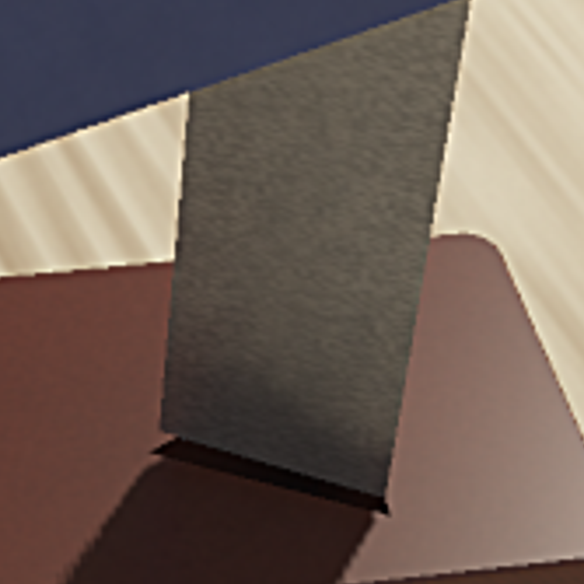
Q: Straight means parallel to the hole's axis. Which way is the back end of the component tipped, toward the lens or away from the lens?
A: Toward the lens

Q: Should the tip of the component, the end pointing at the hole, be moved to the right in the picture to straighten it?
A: Yes
